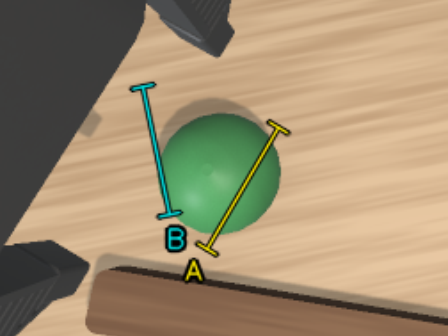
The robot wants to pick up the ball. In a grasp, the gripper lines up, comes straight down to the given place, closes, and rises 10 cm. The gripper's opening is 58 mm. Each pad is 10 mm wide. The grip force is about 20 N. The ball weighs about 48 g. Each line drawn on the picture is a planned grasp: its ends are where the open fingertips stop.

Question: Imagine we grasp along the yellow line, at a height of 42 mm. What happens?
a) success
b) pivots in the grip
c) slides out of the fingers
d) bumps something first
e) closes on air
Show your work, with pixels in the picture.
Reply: Open fingertips: [207, 249] and [278, 127]
Way in: clear.
The fingers overlap it by 9 mm from their tips.
They meet a corner or a slope.
That's too steep for friction to hold.
Answer: c
